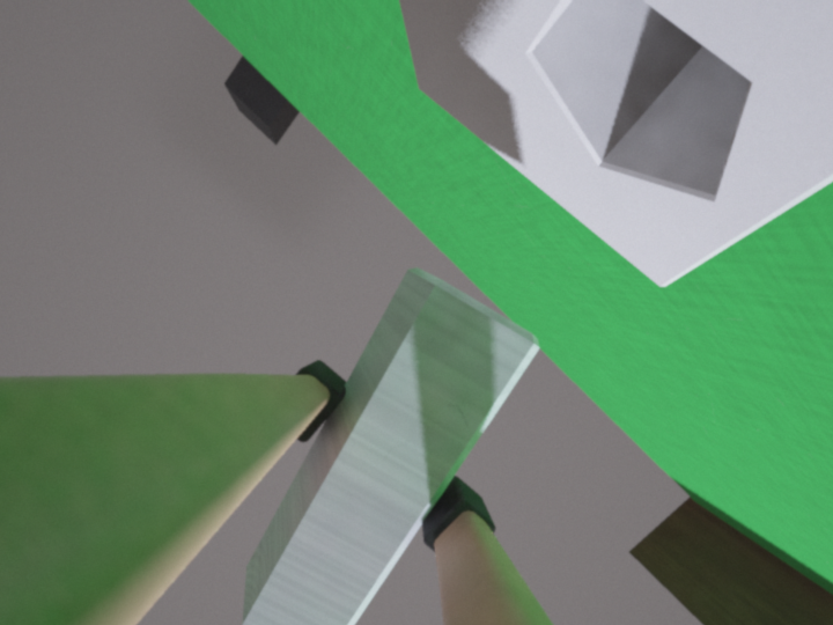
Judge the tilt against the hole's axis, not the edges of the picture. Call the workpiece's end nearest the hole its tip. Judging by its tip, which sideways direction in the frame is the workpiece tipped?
Left
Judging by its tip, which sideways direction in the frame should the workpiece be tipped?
Right
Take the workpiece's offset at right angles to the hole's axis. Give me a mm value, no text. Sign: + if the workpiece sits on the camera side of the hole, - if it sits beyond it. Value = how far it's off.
-25.7
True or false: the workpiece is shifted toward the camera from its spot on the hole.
False
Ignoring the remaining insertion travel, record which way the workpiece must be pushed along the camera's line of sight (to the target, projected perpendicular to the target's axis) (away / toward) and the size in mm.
Toward, 25.7 mm
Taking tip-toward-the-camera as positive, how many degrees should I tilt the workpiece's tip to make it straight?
-6 degrees
